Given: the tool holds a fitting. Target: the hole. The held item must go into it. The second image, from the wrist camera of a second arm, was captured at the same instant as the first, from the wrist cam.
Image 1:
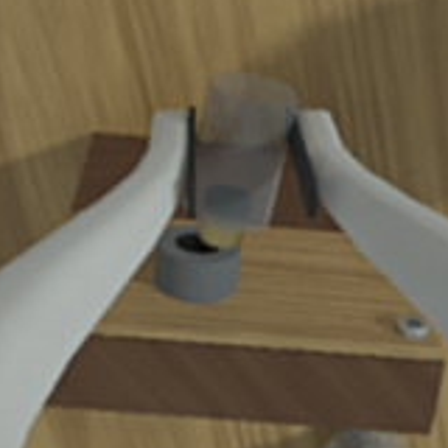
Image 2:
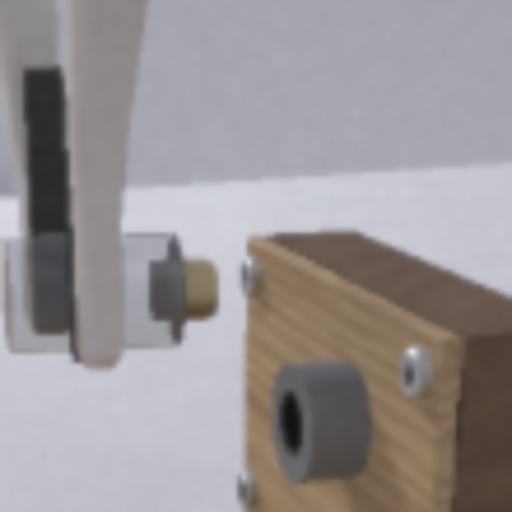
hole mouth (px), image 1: [198, 243]
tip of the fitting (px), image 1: [220, 238]
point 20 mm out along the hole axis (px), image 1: [208, 146]
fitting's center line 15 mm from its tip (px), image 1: [237, 157]
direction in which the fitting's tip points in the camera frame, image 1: [-0.19, 0.92, 0.35]
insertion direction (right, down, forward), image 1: [-0.09, 0.93, 0.35]
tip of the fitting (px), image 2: [213, 289]
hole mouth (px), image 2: [291, 424]
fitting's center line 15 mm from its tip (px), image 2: [101, 292]
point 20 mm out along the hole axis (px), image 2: [150, 436]
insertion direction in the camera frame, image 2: [0.96, -0.12, 0.26]
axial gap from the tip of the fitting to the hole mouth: 10 mm
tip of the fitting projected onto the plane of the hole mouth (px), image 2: [288, 284]
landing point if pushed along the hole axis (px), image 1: [214, 292]
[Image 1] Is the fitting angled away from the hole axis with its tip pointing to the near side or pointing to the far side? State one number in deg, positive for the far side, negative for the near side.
0
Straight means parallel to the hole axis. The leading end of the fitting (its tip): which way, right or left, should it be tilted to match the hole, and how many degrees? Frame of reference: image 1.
Right, 6°
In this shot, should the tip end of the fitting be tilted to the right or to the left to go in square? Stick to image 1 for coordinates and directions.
It should be tilted to the right.
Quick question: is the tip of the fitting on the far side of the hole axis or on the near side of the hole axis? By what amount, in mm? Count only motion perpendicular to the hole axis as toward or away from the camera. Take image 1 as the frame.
18 mm to the near side
